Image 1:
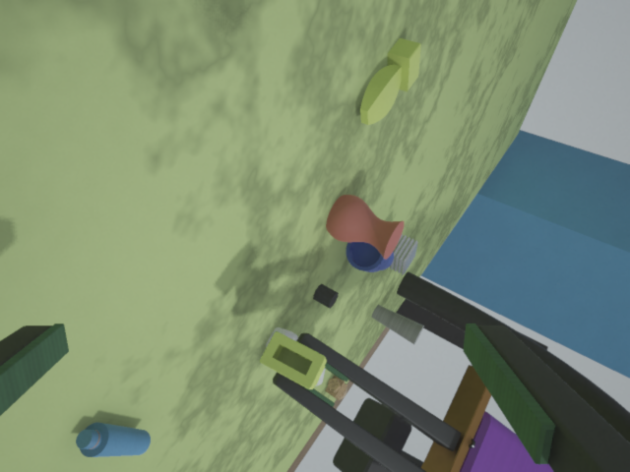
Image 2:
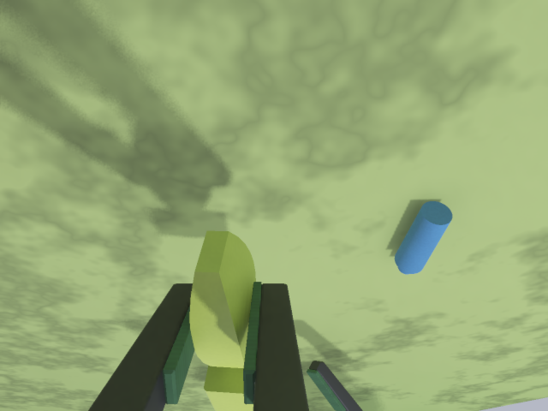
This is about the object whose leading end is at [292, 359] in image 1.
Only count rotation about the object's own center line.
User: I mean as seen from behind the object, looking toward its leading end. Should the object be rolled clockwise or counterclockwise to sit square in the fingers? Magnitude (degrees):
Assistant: counterclockwise, 5 degrees
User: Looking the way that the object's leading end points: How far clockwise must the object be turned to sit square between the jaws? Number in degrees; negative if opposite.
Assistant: -5
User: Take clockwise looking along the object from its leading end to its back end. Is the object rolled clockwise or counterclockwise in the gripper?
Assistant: counterclockwise
